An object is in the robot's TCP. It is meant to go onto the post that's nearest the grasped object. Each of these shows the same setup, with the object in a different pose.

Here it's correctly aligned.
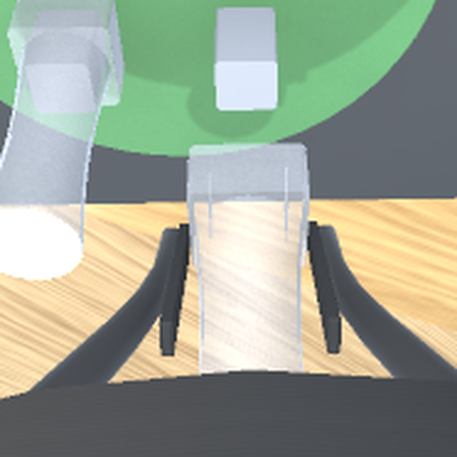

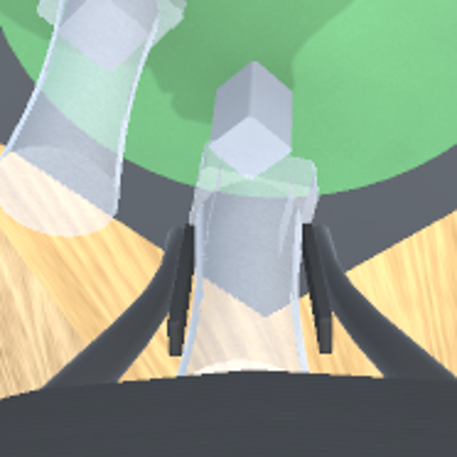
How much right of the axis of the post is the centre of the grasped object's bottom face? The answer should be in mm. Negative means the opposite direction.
0.7

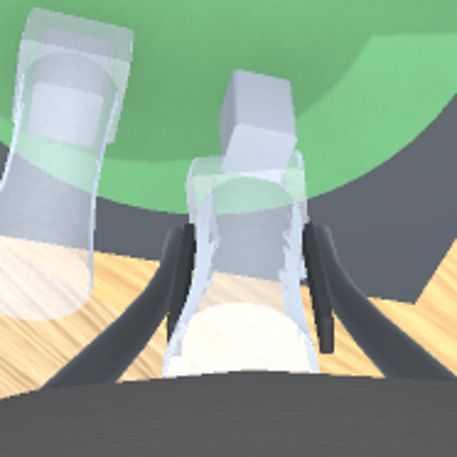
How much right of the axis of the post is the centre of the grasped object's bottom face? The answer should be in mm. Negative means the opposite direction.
-2.2

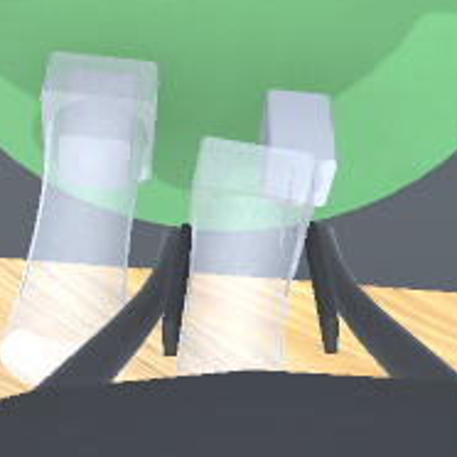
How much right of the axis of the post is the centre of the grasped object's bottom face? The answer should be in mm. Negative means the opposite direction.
-9.2

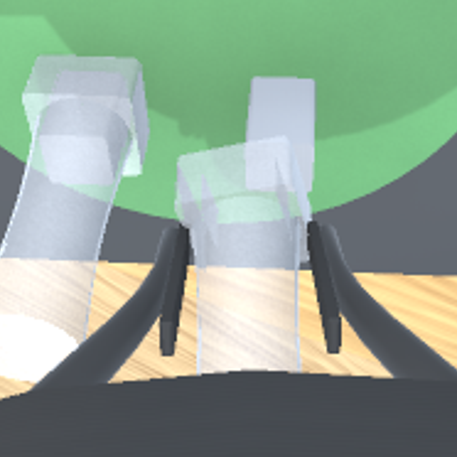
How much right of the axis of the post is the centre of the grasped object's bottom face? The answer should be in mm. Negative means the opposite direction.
-6.3

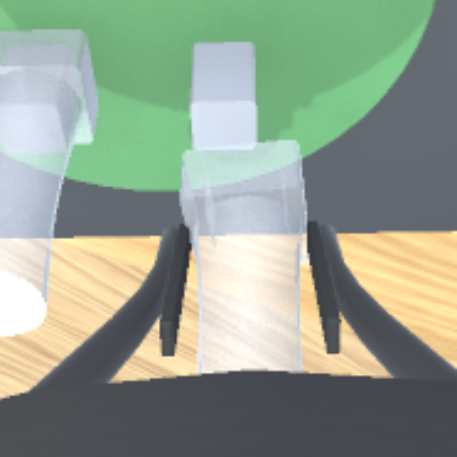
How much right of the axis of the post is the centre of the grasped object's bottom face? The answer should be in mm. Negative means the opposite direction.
4.7

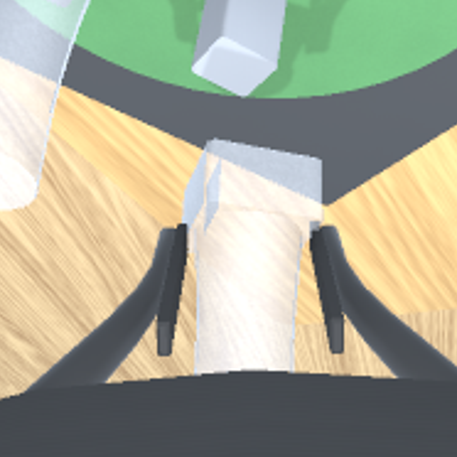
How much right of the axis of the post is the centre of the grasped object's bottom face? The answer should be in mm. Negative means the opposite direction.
6.8

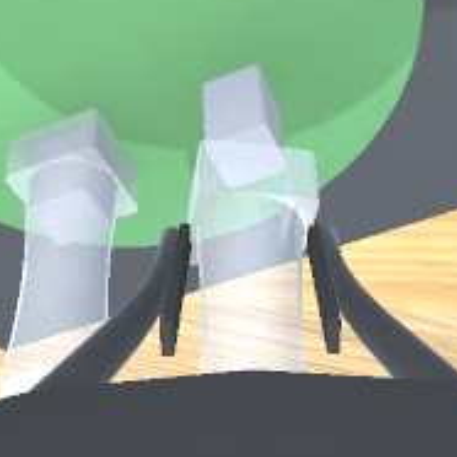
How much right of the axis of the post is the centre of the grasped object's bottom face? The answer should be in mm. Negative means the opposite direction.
-0.2
